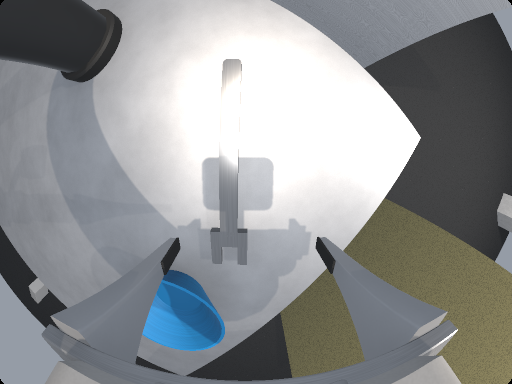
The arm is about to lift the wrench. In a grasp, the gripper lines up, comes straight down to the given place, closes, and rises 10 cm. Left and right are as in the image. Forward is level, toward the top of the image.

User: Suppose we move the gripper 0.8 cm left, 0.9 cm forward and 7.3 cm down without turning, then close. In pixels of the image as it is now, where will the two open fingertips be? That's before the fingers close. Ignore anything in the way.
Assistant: [195, 194] and [283, 194]

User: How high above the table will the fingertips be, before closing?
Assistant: 0.3 cm

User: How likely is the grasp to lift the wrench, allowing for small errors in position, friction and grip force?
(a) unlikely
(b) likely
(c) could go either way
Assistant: b
